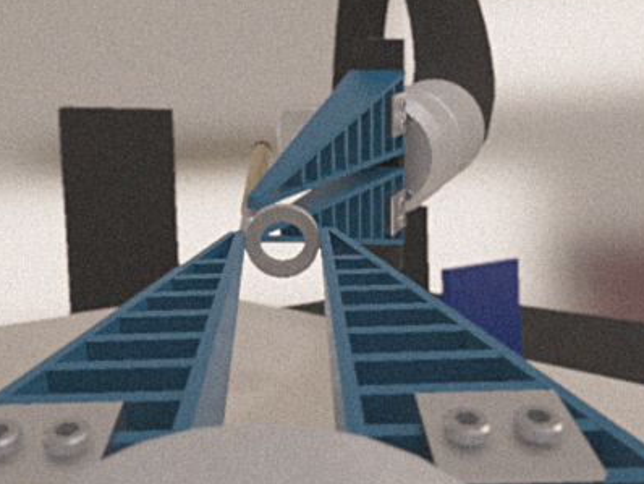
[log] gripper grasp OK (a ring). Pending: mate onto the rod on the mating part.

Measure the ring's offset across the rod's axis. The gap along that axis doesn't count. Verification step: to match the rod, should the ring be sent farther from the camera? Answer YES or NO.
YES
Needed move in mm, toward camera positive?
-8 mm
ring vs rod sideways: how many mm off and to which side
9 mm, right
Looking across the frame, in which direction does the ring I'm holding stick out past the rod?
To the right.
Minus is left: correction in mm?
-9 mm
